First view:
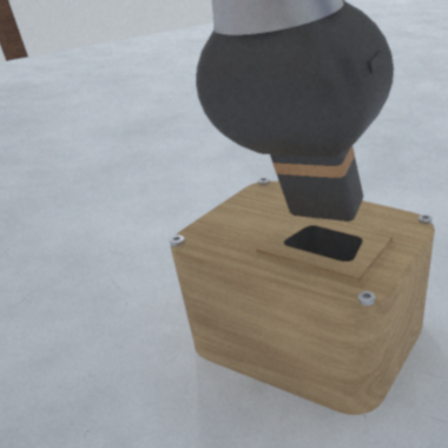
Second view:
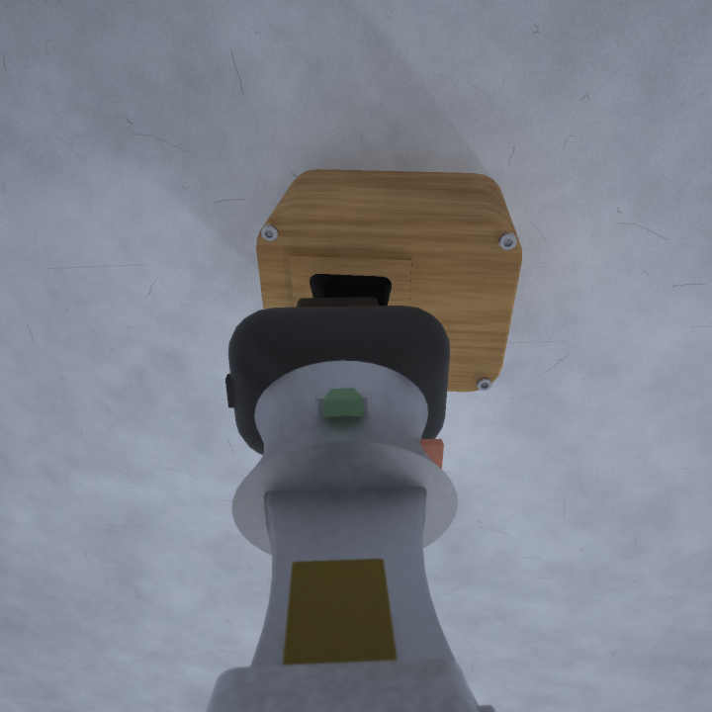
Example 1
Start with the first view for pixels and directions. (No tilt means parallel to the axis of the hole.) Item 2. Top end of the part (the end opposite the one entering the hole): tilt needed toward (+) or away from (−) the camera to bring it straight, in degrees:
-5°

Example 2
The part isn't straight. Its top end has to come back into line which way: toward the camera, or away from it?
away

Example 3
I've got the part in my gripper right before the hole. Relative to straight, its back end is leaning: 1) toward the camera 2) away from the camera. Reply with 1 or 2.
1

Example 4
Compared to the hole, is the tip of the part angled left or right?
Right.

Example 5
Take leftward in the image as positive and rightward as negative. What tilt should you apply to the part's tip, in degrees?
13°

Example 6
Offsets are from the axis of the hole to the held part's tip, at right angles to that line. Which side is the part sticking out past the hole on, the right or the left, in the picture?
right

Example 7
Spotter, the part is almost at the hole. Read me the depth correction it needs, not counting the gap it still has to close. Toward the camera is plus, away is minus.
-1.8 mm
